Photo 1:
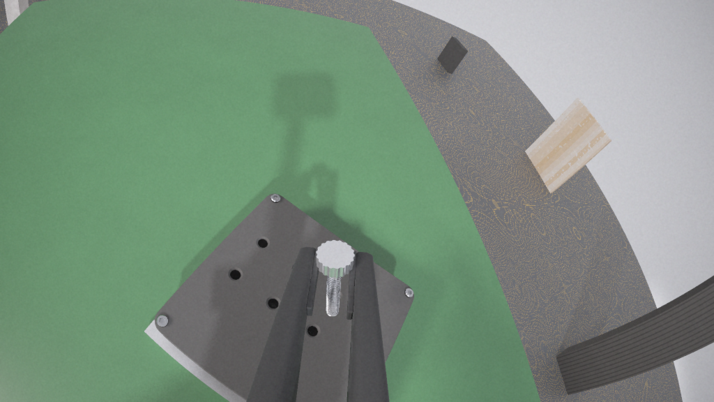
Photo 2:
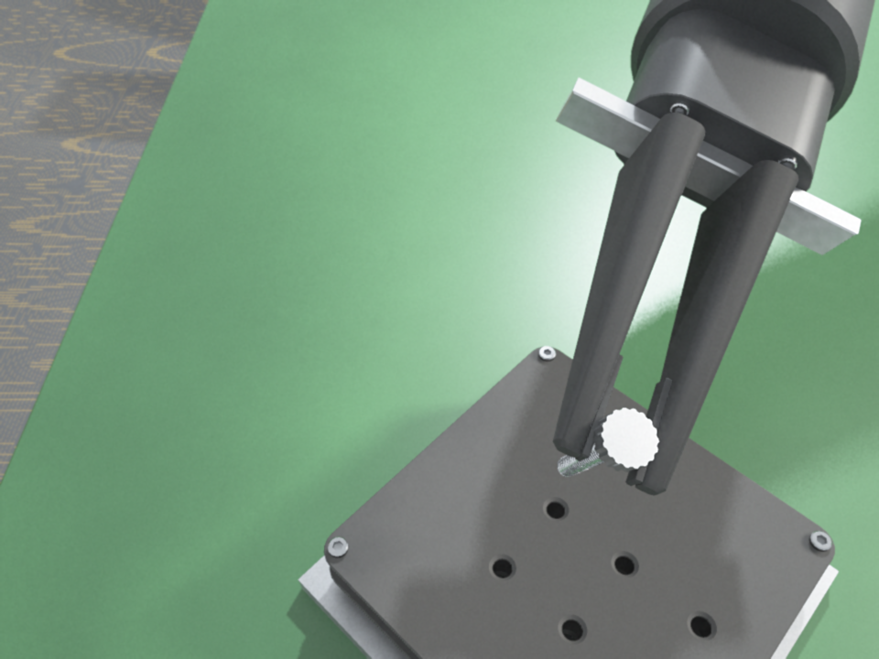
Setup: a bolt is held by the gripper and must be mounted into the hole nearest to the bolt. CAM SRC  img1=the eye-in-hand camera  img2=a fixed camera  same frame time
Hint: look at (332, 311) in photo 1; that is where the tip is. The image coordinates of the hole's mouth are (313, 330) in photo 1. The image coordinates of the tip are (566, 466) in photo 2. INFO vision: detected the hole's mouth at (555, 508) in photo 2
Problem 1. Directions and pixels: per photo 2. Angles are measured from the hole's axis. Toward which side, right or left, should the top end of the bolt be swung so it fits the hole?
left

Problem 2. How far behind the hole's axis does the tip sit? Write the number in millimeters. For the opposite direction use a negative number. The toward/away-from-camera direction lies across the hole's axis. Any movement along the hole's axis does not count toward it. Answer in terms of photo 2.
-2.9

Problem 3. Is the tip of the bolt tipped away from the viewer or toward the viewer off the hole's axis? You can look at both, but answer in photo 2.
away

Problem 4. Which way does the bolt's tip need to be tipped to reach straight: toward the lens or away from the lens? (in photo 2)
Toward the lens, by 14°.
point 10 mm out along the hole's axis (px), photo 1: (318, 327)
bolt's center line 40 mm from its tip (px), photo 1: (335, 255)
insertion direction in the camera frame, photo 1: [-0.38, 0.55, 0.74]
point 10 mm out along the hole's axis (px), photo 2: (559, 494)
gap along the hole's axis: 32.5 mm
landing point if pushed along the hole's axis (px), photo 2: (553, 516)
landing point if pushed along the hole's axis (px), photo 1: (314, 326)

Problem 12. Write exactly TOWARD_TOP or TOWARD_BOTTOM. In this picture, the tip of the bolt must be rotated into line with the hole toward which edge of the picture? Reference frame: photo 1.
TOWARD_TOP

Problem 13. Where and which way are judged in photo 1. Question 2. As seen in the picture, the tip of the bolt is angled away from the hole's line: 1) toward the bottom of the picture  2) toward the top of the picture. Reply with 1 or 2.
1
